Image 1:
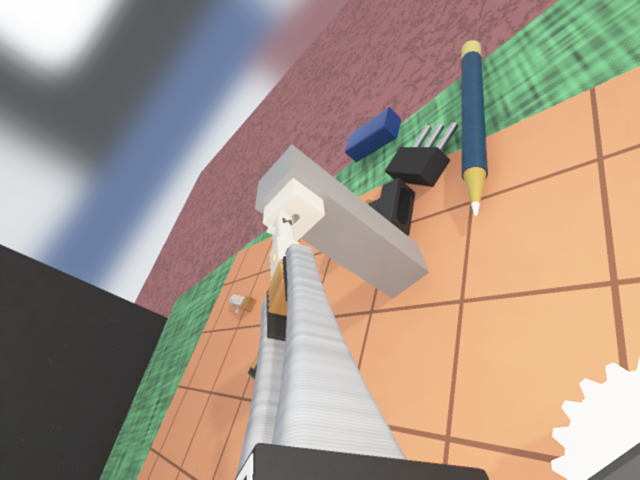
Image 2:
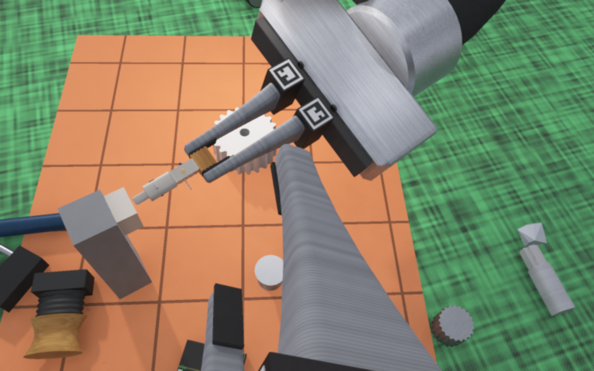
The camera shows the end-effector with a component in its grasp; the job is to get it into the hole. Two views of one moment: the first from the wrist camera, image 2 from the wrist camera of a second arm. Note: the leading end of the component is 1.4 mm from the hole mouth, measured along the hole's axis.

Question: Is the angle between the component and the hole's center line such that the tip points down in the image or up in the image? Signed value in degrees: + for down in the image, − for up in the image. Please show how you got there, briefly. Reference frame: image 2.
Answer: Tip at [134, 201]
30 mm back along its center line: [181, 173]
If it were straight, that would be at [184, 178]
The difference has a component of 5.7 px up in the image
At about 1.78 px/mm, that's 5.7 / 1.78 = 3.2 mm
Its rear end leans asin(3.2 / 30) = 6° that way, so its tip points down in the image
So: 6
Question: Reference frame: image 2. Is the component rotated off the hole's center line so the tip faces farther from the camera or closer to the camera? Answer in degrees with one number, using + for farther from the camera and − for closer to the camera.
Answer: -3
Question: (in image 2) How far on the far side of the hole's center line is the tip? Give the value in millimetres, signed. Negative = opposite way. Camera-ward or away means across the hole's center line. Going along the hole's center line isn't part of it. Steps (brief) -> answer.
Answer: Image 2: tip at [134, 201], hole at [133, 207]
Image 1: tip at [281, 214], hole at [293, 219]
Let g be the gap along the axis, d the offset away from image 2's camera, and s the offset downward in image 2
s ≈ -2.5 mm
In image 2 it looks 1.4 mm out along the axis: 1.0 g = 1.4
In image 1 it looks -4.8 mm across the axis (right is positive): 0.99 d - 0.13 s = -4.8
Solving: g = 1.4 mm, d = -5.2 mm
So: -5.2
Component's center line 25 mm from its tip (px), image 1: [284, 250]
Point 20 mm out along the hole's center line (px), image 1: [293, 251]
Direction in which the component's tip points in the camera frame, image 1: [-0.13, -0.53, 0.84]
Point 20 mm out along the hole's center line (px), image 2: [167, 191]
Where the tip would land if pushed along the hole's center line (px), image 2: [131, 202]
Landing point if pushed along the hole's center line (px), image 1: [281, 212]
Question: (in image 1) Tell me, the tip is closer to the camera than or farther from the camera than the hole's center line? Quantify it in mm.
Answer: Closer, 3.0 mm
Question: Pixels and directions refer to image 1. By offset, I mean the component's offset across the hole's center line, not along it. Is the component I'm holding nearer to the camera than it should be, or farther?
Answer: It's nearer than it should be.
